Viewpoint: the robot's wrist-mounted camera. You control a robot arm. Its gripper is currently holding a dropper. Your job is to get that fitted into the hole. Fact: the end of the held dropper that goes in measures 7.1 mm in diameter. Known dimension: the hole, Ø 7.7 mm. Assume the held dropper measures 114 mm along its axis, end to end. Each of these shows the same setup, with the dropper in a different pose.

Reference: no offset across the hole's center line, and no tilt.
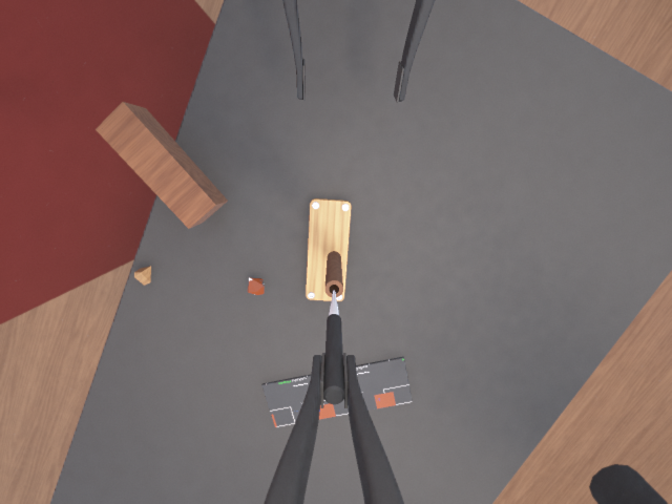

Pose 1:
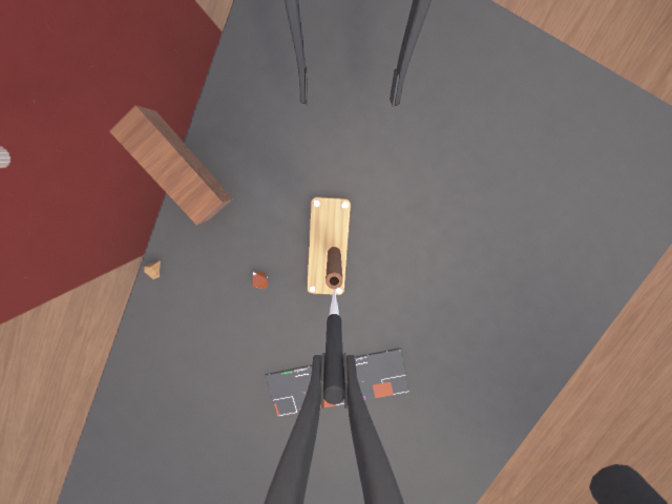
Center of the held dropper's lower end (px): [334, 290]

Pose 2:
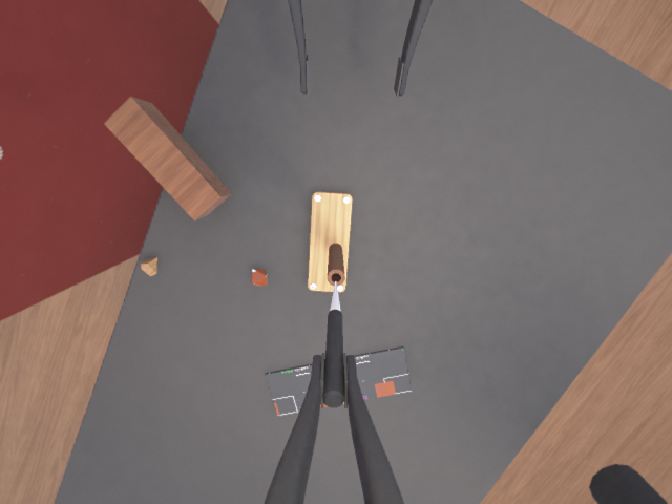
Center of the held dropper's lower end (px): [335, 282]

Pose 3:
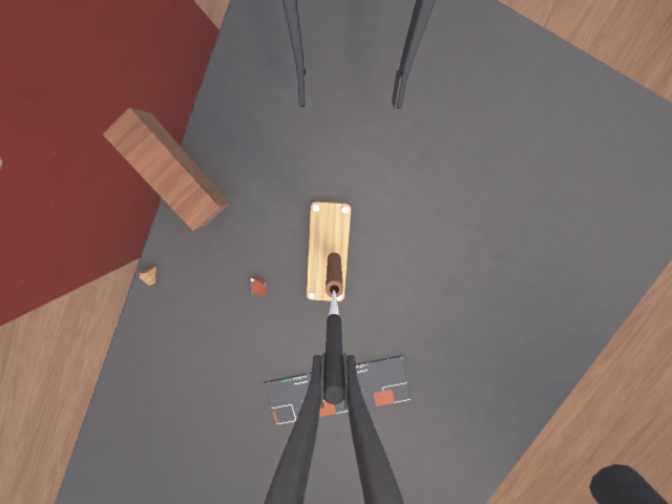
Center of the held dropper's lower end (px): [334, 290]

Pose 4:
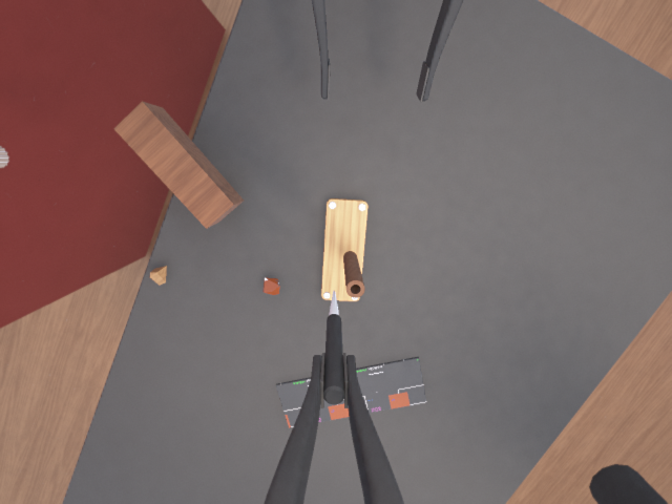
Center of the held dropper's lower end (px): [334, 290]

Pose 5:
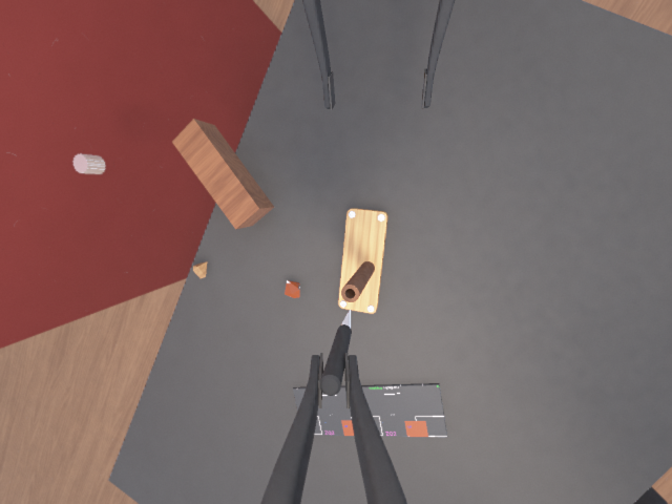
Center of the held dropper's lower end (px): [349, 310]

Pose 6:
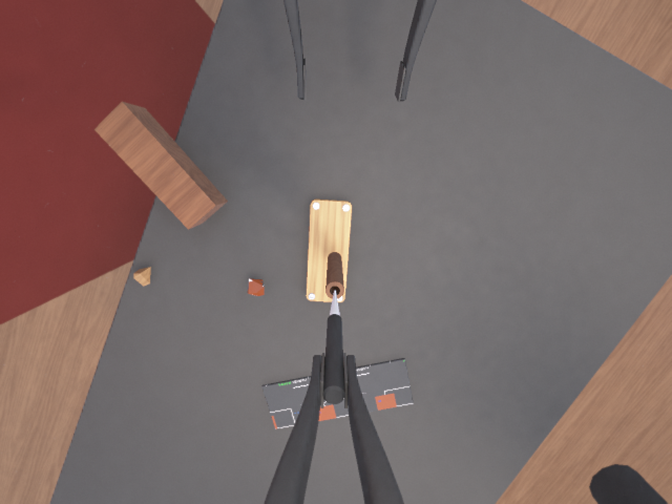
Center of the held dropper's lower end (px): [334, 291]
